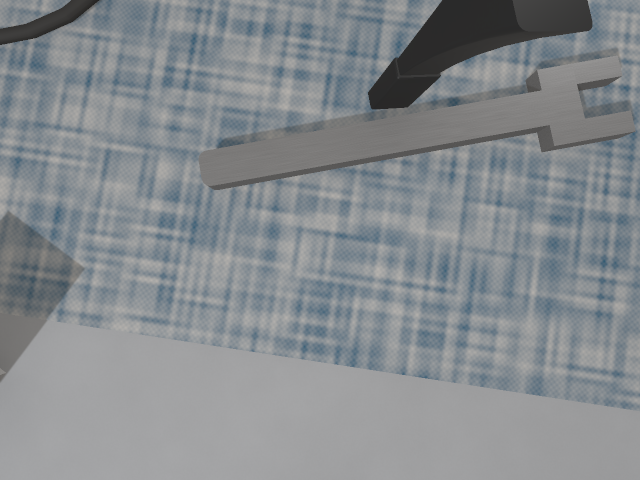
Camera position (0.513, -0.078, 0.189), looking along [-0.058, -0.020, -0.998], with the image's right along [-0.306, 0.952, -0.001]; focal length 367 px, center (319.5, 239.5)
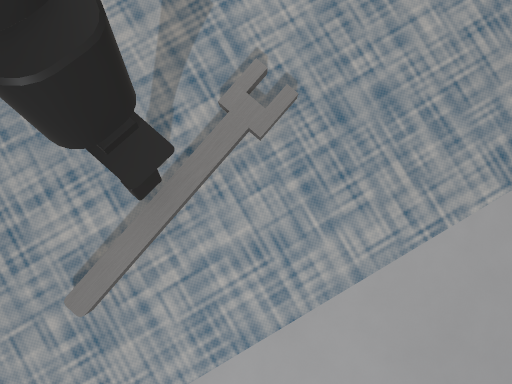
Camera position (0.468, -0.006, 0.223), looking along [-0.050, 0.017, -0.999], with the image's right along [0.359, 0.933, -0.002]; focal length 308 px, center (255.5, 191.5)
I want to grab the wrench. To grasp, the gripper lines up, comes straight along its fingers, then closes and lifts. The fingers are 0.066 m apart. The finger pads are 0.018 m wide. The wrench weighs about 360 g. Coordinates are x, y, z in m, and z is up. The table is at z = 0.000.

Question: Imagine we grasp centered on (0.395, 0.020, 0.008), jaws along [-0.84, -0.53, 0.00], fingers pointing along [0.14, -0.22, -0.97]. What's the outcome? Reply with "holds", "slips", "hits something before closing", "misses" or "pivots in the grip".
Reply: pivots in the grip
